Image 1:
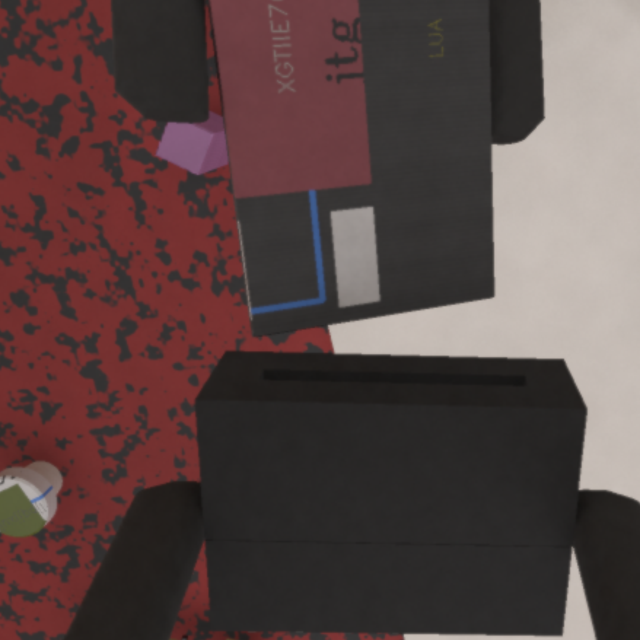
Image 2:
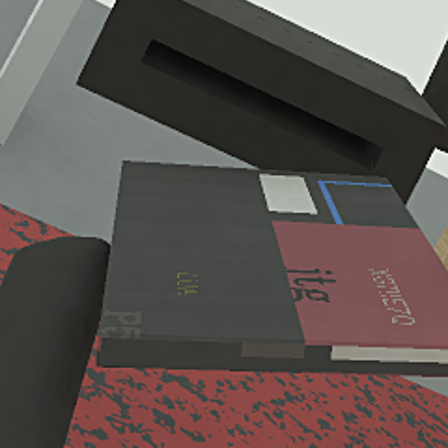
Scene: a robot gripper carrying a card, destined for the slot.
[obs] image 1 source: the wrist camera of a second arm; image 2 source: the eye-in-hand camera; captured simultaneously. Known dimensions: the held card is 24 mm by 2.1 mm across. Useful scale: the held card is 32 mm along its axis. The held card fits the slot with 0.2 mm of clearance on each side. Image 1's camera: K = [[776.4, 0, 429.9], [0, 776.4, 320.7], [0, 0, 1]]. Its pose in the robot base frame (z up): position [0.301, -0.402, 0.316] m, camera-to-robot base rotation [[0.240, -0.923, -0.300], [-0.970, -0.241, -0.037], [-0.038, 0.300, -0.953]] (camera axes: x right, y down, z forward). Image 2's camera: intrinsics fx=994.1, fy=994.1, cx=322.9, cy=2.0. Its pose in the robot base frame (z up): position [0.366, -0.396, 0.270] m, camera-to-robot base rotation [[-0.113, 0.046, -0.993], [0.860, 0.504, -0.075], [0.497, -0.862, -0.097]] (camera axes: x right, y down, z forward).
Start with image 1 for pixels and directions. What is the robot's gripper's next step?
Tilt the card's rear end 5 degrees right, pivoting on its leading end. Turn it 20 degrees clockwise, as seen from its rear end. Shift the card 0.16 cm right and 0.57 cm towards the camera. Then push it straight in.
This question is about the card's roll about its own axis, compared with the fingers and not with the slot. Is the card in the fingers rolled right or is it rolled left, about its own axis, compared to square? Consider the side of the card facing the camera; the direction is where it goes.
left
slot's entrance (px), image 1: (394, 377)
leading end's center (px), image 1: (377, 314)
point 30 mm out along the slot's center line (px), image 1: (401, 27)
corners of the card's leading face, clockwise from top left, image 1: (250, 331), (486, 292), (495, 298), (254, 338)
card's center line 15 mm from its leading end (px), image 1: (366, 156)
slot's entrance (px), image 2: (264, 105)
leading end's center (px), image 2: (256, 179)
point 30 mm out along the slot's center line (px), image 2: (274, 211)
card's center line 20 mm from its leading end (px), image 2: (280, 272)
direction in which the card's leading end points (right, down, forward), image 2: [-0.15, -0.16, 0.98]
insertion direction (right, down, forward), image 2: [-0.08, -0.12, 0.99]
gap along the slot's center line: 0.42 cm
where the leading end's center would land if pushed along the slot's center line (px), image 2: (255, 166)
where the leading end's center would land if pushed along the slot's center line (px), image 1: (377, 354)
